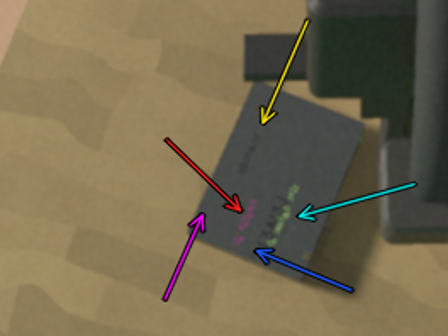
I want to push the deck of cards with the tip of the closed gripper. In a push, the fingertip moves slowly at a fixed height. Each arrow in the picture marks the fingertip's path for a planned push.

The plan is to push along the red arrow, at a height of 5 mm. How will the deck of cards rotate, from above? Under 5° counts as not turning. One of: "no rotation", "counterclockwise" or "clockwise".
counterclockwise
